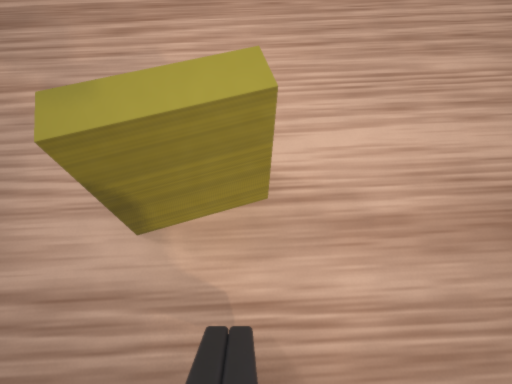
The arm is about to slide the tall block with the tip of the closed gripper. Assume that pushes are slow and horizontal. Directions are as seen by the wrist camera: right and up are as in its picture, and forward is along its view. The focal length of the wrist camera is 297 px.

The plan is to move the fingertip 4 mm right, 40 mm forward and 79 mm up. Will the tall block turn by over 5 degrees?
Yes
